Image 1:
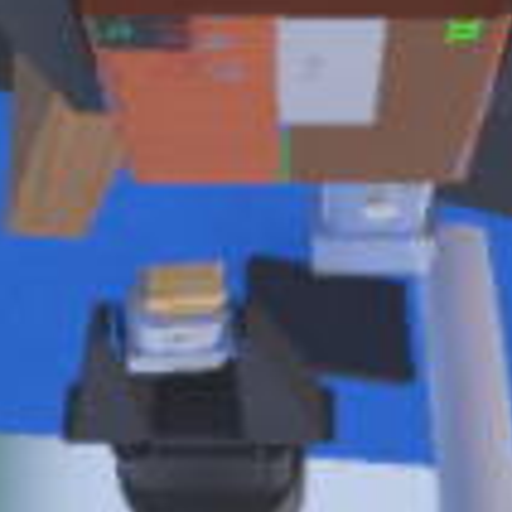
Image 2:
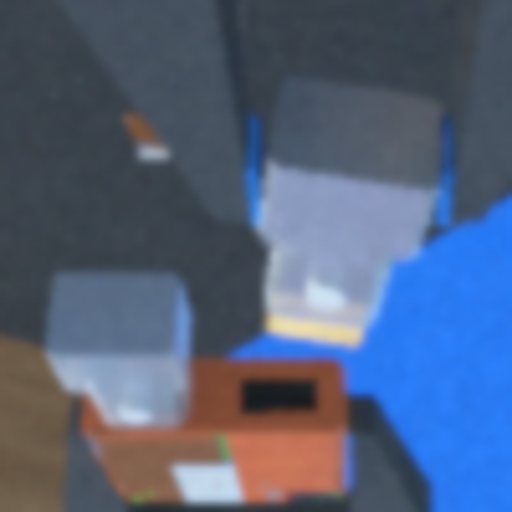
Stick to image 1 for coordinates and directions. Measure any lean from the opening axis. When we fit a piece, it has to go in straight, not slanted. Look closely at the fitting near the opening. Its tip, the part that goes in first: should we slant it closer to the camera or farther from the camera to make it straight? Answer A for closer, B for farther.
B
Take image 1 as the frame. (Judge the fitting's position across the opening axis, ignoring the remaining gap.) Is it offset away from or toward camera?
Toward
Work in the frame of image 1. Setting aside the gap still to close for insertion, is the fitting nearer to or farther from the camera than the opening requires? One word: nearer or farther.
nearer
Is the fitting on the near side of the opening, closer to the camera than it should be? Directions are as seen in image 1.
Yes
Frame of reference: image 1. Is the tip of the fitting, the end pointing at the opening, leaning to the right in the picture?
Yes
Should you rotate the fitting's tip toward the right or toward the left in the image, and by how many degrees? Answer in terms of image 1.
Toward the left, 7°
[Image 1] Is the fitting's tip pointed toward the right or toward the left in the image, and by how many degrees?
Toward the right, 7°
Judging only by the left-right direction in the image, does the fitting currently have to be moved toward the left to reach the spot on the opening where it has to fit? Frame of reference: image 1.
No
